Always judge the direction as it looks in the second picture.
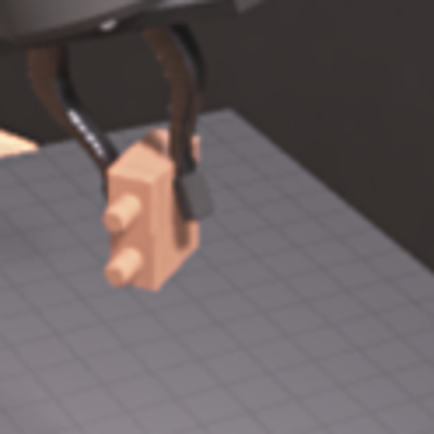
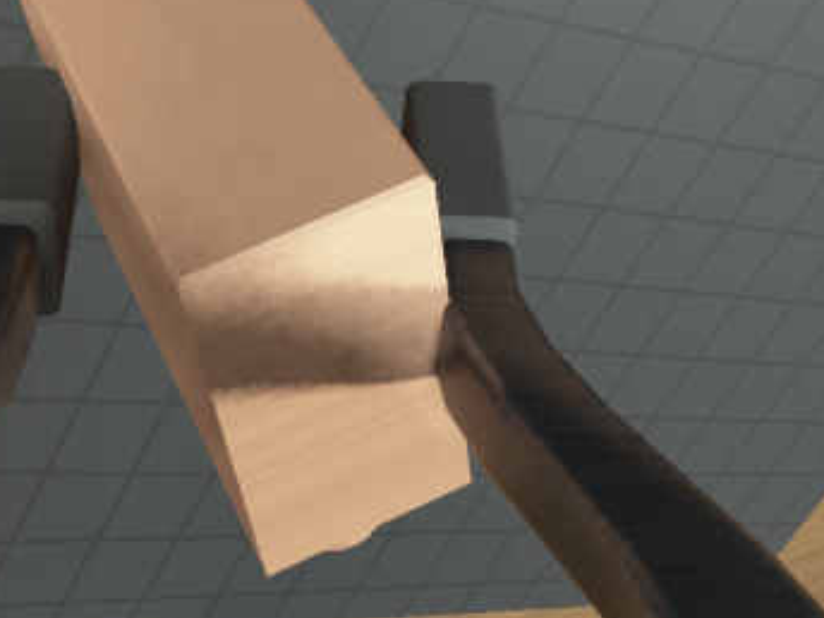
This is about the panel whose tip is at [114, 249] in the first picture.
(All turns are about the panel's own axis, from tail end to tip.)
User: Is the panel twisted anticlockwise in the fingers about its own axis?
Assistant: Yes
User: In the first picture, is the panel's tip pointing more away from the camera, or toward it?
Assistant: Toward
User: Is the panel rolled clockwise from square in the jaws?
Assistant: No
